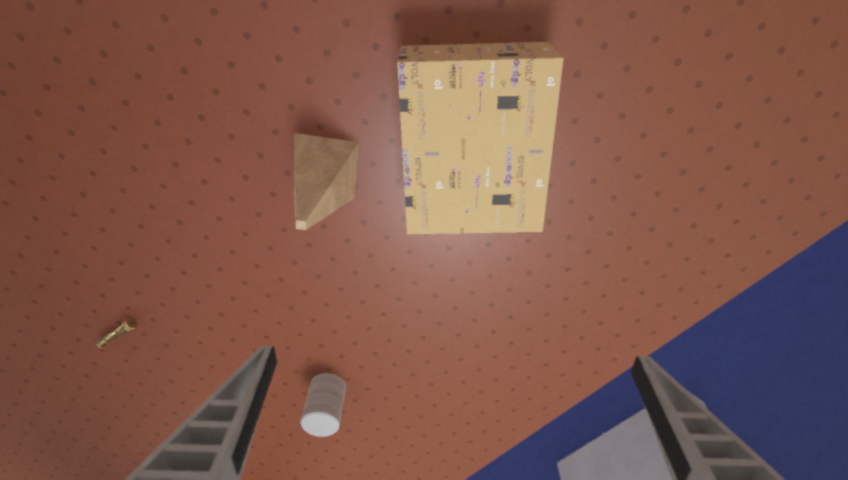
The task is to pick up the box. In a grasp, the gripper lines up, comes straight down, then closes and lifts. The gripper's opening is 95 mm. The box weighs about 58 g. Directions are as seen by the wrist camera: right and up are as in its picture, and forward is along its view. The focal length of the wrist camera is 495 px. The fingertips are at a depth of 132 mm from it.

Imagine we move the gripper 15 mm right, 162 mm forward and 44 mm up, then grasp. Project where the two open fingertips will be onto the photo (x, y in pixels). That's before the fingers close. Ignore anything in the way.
[383, 216] and [543, 221]

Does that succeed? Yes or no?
No

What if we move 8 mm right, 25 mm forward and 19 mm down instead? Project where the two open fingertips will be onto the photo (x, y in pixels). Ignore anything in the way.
[324, 397] and [625, 405]

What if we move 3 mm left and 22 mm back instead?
[234, 377] and [663, 389]

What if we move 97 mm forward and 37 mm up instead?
[338, 224] and [544, 230]

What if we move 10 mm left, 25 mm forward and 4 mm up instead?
[269, 322] and [569, 331]
